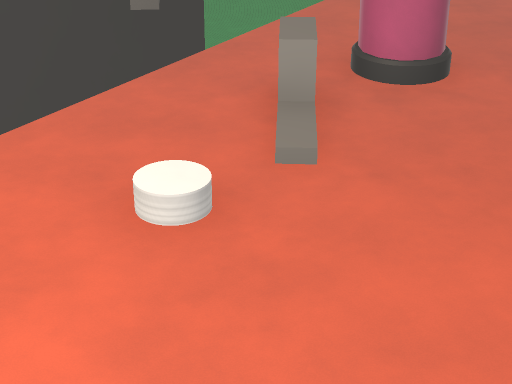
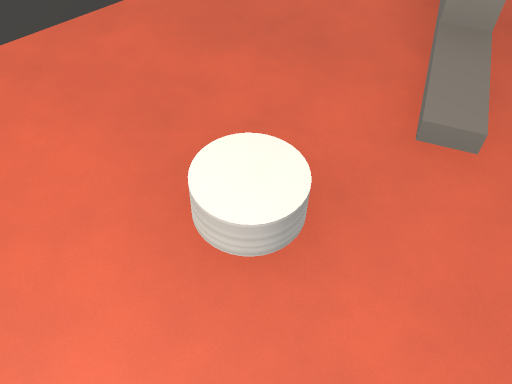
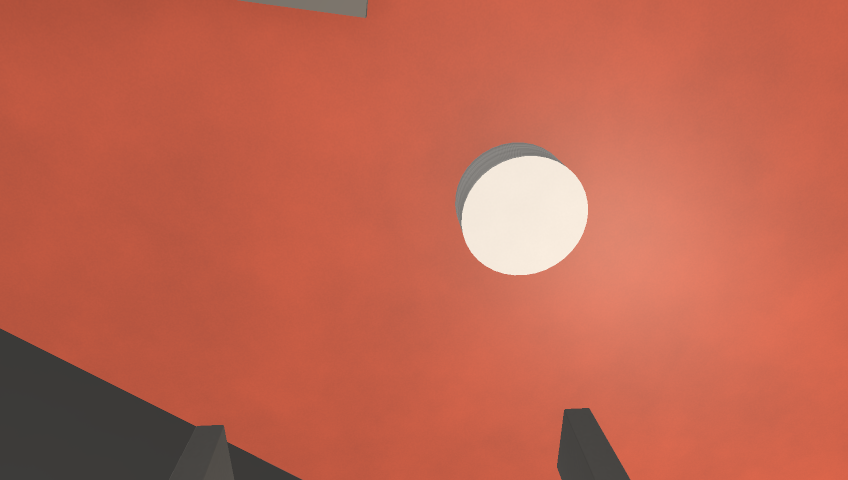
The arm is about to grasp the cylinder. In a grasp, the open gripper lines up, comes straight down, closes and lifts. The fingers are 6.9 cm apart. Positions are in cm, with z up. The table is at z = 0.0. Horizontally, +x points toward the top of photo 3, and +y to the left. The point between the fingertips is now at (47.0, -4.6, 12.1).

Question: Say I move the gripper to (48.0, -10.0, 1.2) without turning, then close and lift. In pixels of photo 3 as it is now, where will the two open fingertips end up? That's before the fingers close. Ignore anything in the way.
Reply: (441, 214) and (615, 210)

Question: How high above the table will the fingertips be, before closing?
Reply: 1.2 cm

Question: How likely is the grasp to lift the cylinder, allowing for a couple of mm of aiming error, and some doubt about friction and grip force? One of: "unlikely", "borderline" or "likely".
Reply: likely
